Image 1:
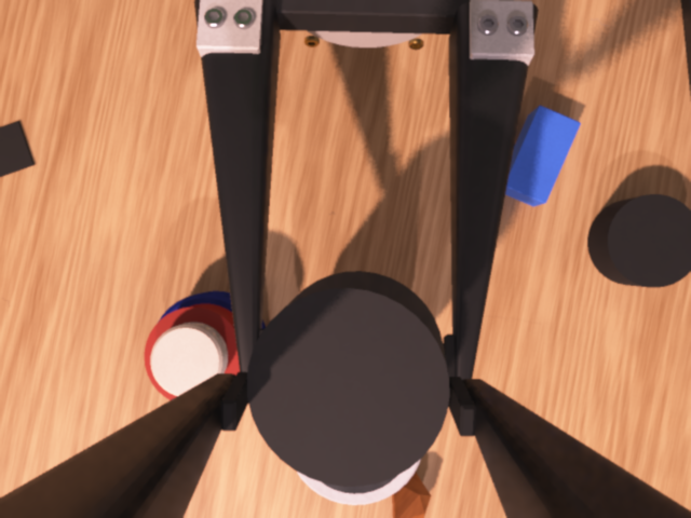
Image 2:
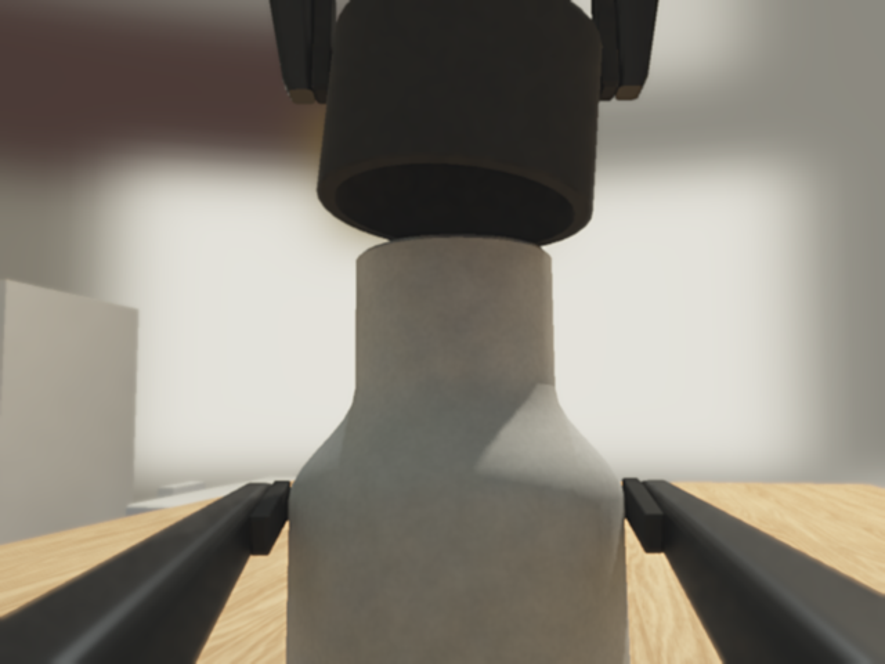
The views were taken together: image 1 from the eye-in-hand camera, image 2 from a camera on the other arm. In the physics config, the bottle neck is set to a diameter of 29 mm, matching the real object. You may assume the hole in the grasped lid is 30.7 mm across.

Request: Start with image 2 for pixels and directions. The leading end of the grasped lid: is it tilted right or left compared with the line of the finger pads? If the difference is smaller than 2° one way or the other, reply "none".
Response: Left

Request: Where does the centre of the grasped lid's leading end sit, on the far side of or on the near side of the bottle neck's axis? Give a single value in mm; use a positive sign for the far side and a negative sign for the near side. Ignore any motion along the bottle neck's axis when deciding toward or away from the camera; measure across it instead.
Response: -18.1

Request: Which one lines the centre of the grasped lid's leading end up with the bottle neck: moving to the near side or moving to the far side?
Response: Far side

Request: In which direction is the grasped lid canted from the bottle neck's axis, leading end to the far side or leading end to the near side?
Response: Near side

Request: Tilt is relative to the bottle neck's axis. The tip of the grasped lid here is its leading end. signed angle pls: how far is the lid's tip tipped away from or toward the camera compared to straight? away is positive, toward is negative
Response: -3°
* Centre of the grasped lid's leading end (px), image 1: [357, 355]
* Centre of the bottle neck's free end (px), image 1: [355, 438]
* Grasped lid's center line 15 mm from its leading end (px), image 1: [350, 376]
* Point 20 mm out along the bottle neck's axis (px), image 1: [355, 475]
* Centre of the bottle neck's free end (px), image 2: [453, 259]
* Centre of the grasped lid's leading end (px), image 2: [453, 211]
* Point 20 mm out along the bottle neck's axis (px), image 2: [452, 130]
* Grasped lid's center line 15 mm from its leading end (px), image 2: [463, 102]
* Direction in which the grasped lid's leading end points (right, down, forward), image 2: [-0.08, 0.98, -0.20]
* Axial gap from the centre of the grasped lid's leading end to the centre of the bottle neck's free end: 1.9 mm
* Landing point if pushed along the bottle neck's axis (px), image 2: [454, 225]
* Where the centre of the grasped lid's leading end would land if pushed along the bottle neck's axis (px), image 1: [357, 353]
